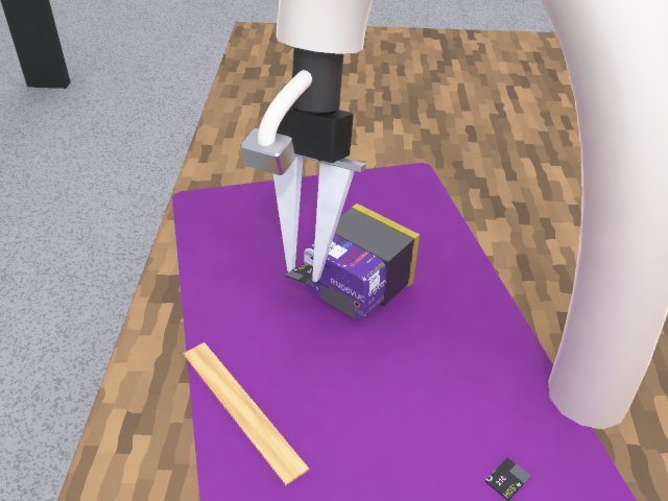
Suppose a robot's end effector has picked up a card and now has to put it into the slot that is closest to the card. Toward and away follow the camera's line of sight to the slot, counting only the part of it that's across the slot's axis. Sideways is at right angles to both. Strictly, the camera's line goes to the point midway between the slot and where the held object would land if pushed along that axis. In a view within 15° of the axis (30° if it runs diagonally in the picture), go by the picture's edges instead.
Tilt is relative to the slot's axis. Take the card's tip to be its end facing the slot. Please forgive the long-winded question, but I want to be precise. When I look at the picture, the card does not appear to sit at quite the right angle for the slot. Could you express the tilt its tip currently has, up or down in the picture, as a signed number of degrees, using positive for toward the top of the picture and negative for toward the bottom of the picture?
-3°
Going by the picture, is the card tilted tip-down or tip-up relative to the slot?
tip-down
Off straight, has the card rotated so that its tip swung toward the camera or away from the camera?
Away from the camera
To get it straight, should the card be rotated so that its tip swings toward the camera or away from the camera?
Toward the camera
